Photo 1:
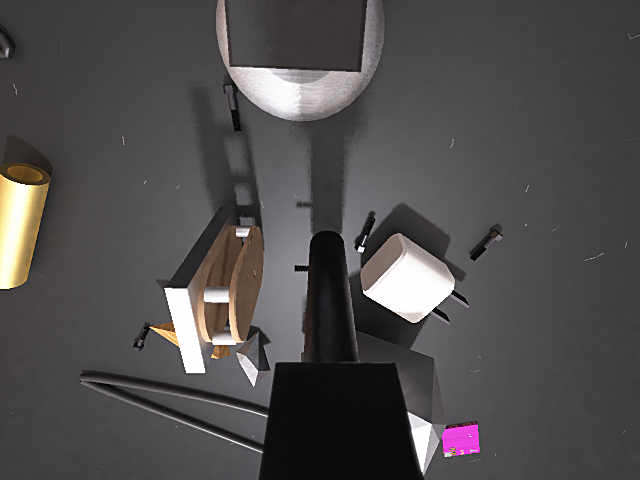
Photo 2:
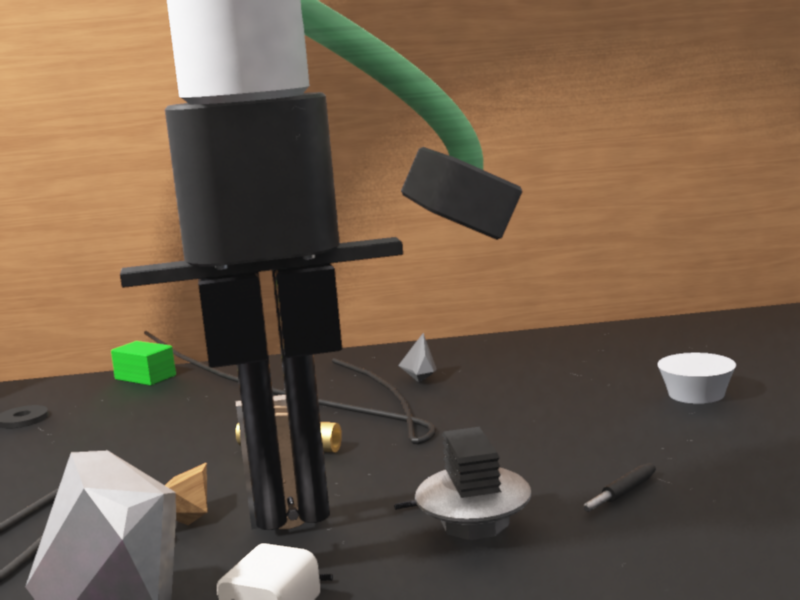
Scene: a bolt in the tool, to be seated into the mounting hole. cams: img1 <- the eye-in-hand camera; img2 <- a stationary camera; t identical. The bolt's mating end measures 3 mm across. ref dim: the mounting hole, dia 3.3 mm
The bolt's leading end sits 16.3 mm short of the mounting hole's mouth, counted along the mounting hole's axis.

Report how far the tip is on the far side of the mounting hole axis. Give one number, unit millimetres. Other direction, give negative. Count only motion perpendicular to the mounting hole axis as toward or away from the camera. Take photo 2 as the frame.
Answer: +2

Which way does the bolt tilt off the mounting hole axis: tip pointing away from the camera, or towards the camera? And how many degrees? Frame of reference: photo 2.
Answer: 0°

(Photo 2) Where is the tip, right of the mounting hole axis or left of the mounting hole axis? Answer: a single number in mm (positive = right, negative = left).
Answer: +2

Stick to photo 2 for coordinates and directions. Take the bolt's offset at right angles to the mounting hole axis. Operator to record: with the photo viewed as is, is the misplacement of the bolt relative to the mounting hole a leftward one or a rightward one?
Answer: Rightward
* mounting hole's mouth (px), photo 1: (254,274)
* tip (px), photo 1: (294,268)
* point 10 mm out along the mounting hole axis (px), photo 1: (279,274)
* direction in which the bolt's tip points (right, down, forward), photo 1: [-1.00, -0.02, 0.00]
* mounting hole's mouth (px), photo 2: (281,482)
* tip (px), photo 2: (289,499)
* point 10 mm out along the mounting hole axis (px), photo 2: (283,490)
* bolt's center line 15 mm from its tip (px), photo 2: (292,513)
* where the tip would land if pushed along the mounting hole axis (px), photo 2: (286,484)
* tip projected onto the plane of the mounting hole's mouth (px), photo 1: (254,268)
